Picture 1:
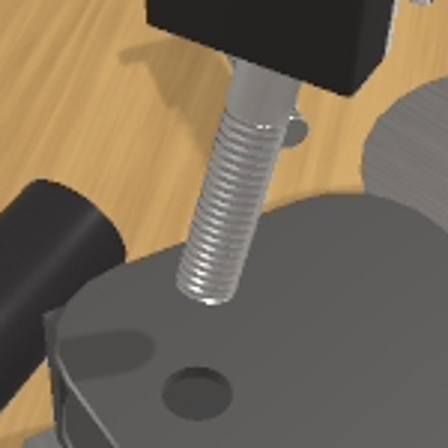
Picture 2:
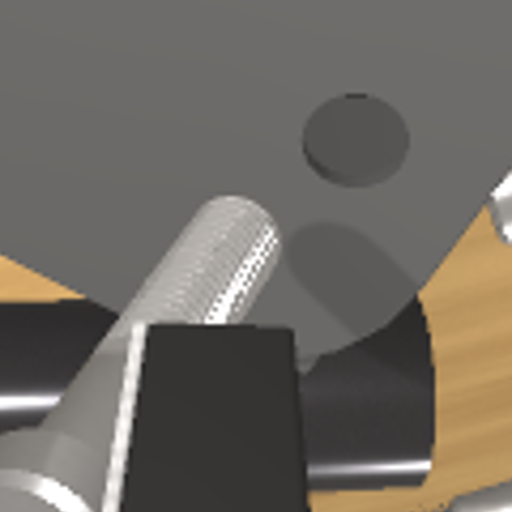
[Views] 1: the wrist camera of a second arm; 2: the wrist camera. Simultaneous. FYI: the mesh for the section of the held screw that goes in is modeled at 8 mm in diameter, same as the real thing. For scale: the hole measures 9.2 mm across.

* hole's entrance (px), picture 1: (197, 392)
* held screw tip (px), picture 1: (204, 287)
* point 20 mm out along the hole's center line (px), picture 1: (203, 280)
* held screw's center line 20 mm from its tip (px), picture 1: (244, 153)
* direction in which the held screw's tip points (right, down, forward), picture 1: [-0.33, 0.76, 0.56]
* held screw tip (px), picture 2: (237, 237)
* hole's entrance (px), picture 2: (355, 141)
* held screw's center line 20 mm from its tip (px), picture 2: (161, 348)
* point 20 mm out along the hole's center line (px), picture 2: (355, 267)
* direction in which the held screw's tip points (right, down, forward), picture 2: [0.24, -0.39, 0.89]
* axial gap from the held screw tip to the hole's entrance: 8.7 mm
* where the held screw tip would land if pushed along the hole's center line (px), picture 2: (242, 184)
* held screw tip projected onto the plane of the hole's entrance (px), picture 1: (202, 333)
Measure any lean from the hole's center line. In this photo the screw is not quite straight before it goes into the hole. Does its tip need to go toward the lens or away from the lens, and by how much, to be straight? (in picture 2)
Toward the lens, 6°
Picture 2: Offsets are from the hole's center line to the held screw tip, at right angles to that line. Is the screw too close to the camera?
No.
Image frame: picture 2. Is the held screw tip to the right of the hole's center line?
no
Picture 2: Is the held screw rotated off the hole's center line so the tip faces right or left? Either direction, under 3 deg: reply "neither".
right
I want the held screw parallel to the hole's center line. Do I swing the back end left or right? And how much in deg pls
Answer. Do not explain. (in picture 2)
right, 14 deg
